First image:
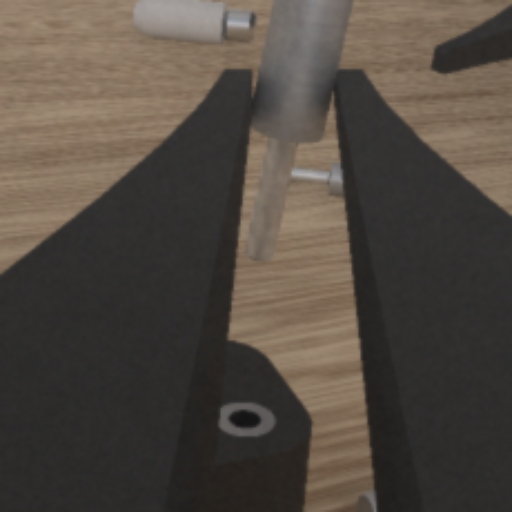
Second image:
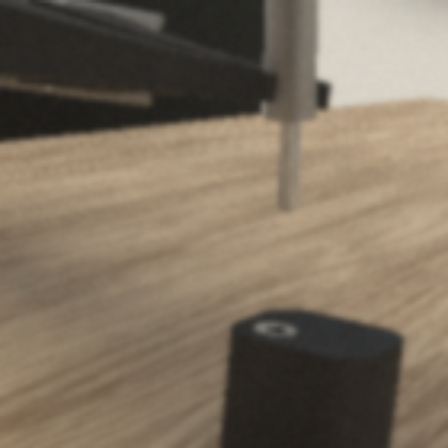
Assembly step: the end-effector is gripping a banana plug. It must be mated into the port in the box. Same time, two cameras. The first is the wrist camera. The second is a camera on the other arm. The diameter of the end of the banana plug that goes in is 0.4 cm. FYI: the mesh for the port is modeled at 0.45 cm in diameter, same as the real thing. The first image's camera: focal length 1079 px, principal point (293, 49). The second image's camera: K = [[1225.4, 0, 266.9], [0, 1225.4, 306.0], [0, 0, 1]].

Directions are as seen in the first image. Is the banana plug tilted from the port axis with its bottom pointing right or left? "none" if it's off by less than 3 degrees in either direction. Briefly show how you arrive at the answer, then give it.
Bottom at (258, 257)
30 mm back along its center line: (304, 40)
If it were straight, that would be at (275, 36)
The difference has a component of 29.0 px right
At about 7.94 px/mm, that's 29.0 / 7.94 = 3.7 mm
Its back end leans asin(3.7 / 30) = 7° that way, so its bottom points left
Answer: Left
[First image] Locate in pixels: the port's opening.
(244, 419)
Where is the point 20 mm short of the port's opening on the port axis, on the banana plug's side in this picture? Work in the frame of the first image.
(255, 285)
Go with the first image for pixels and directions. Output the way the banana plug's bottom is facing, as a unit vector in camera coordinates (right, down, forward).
[-0.20, 0.95, 0.22]
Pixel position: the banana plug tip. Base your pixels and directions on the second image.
(288, 210)
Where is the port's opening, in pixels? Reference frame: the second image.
(275, 329)
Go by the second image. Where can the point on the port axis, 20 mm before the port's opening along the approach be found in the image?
(286, 230)
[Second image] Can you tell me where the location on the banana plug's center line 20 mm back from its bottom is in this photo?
(290, 107)
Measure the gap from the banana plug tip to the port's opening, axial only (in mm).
24.1
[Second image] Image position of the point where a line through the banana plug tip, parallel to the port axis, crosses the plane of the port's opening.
(276, 329)
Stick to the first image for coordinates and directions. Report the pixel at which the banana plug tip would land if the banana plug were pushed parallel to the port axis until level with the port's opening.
(244, 419)
